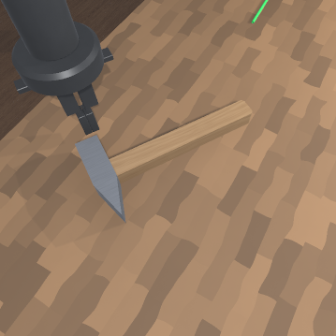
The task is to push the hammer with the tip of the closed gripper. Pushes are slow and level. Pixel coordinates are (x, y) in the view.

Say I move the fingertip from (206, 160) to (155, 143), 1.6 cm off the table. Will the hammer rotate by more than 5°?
Yes.
